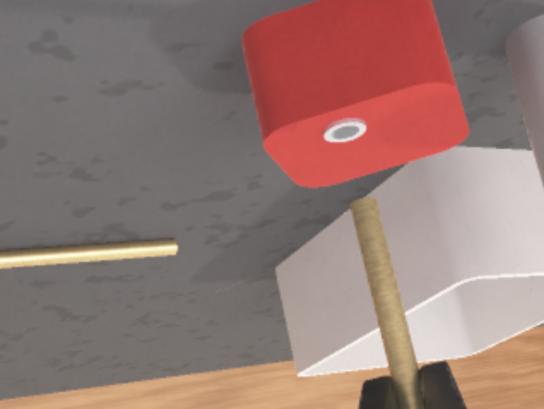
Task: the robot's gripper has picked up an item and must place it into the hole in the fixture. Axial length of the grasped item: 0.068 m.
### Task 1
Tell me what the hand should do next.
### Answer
It's lined up and straight, so slide it straight in.
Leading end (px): (363, 202)
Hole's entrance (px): (345, 132)
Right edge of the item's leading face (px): (376, 199)
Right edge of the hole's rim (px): (359, 129)
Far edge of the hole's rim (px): (346, 138)
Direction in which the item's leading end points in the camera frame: [-0.23, -0.92, 0.31]
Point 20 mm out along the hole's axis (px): (365, 214)
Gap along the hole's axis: 17.4 mm
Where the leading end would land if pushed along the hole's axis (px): (345, 131)
